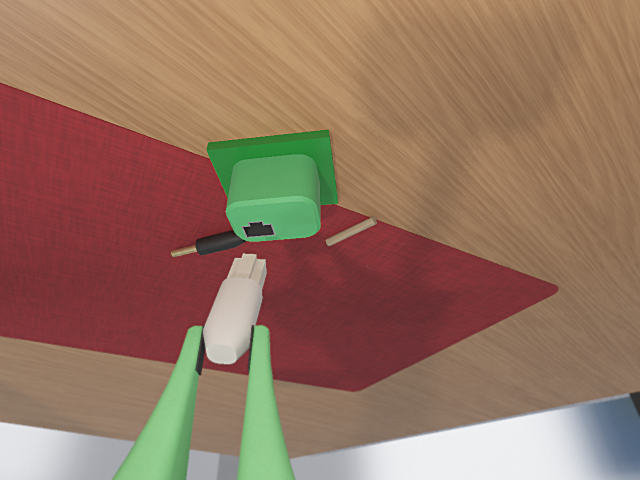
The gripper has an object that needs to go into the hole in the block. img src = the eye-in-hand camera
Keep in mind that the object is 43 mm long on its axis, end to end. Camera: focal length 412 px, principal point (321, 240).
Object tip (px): (251, 265)
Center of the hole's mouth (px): (258, 230)
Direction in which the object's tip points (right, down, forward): [0.06, -0.57, 0.82]
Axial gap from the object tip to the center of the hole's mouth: 21.0 mm
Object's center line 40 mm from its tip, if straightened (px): (240, 369)
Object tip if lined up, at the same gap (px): (254, 273)
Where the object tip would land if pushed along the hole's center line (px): (255, 222)
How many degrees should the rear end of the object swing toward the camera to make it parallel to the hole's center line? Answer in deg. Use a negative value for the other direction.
-17.5
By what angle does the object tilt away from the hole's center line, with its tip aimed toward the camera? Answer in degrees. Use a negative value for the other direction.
-17.5
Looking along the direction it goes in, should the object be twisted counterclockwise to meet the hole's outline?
Yes.
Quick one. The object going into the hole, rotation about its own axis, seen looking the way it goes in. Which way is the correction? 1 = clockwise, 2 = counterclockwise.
2
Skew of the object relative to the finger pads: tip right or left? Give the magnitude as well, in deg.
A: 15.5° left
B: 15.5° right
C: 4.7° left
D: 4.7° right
D
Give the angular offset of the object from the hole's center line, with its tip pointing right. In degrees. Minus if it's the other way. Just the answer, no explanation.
7.8
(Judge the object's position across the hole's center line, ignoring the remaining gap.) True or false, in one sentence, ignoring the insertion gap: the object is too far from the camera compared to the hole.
False, it is not too far from the camera.
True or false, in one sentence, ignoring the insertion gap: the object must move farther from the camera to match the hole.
True, it must move farther from the camera.
